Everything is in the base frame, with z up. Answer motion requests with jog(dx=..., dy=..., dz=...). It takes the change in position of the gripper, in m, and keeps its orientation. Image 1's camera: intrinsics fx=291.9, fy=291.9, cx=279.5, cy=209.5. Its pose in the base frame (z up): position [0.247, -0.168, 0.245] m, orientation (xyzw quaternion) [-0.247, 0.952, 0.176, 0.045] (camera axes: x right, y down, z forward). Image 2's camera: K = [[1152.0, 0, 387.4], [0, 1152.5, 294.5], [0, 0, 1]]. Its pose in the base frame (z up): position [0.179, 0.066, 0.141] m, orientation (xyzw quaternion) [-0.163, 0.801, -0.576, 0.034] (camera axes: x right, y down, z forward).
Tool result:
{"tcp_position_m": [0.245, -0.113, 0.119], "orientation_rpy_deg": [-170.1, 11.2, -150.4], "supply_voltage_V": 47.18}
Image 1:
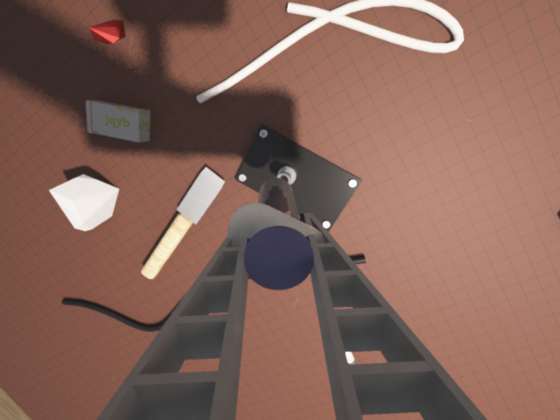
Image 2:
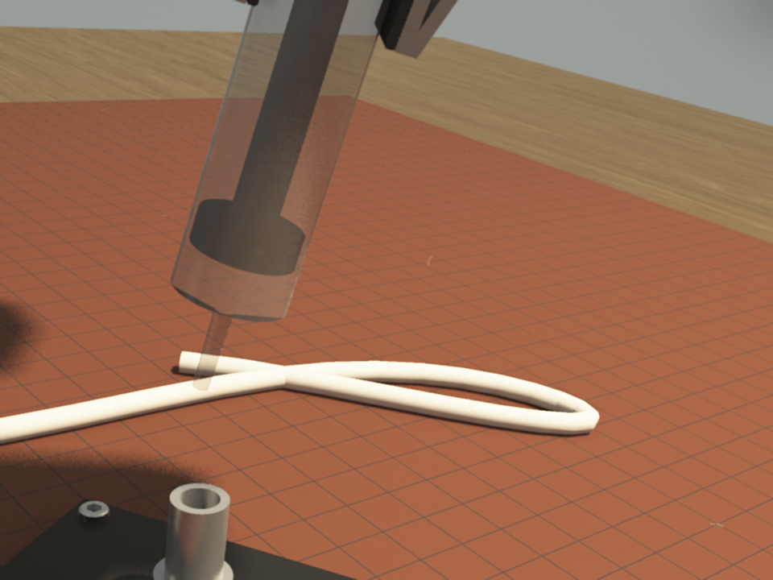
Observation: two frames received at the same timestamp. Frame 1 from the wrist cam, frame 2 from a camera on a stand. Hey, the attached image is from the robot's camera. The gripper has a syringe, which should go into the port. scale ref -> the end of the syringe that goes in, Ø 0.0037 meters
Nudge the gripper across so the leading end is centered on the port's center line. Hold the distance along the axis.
jog(dx=-0.002, dy=0.000, dz=0.000)
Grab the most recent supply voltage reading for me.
47.18 V
